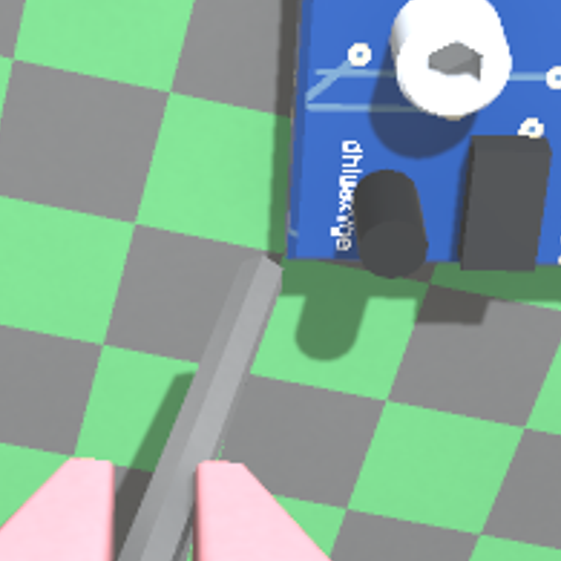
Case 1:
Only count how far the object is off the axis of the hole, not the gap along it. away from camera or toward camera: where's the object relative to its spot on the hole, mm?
away from camera, 9.2 mm

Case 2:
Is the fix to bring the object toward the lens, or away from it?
Toward the lens, 9.2 mm.

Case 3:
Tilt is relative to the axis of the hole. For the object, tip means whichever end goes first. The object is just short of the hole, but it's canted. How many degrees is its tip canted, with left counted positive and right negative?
-14°

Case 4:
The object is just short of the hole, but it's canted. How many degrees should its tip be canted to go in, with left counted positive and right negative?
+14°

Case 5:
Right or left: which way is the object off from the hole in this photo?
It's off to the left.
